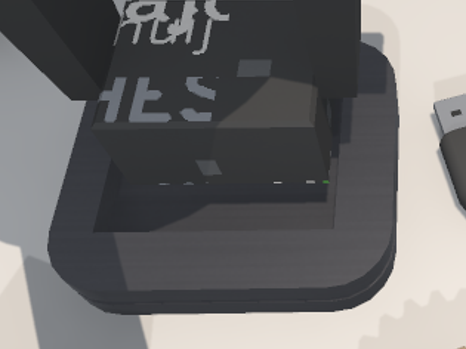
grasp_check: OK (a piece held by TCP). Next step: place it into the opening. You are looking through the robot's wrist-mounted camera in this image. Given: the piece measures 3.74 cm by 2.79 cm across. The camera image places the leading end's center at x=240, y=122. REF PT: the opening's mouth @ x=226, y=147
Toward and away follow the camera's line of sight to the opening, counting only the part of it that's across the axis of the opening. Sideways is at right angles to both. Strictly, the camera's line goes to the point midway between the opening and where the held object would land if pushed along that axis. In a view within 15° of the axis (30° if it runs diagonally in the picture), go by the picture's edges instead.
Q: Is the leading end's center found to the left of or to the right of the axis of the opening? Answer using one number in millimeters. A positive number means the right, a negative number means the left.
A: 4

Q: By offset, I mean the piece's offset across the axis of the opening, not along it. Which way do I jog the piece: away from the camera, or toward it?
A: toward

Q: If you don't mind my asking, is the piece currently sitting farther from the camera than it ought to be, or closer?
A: farther

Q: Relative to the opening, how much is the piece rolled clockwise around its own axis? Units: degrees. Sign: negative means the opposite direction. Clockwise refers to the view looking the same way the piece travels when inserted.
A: 0

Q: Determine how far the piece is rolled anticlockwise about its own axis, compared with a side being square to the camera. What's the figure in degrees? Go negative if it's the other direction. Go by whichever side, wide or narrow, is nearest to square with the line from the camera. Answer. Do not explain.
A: -26
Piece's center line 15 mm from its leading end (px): x=223, y=81
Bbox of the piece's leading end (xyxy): [137, 67, 334, 182]
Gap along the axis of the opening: 3 mm
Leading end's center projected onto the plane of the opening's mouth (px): x=243, y=129
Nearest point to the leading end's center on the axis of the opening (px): x=223, y=140
